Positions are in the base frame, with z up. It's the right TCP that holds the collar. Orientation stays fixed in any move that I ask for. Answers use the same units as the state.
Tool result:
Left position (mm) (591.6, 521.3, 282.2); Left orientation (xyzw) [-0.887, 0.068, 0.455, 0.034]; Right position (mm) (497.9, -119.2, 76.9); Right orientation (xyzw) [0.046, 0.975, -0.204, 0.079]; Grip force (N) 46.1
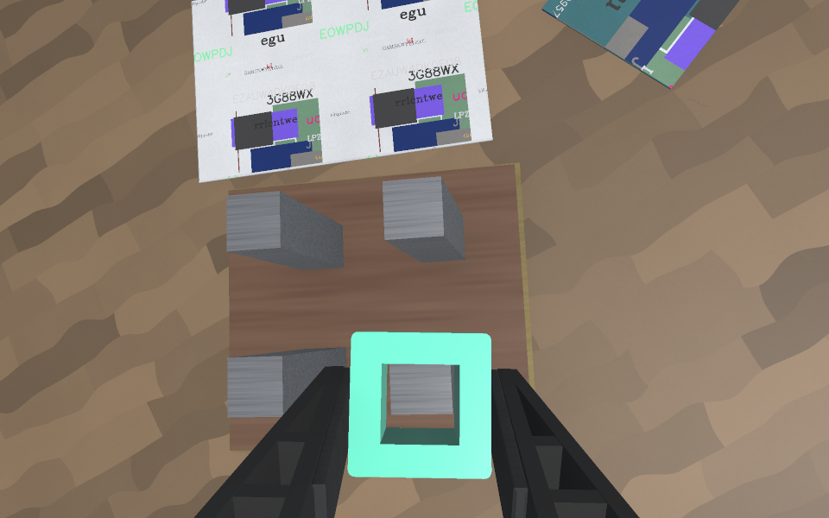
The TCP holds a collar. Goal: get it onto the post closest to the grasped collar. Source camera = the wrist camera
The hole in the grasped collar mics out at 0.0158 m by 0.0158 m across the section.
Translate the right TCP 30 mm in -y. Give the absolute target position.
(497.9, -149.2, 76.9)
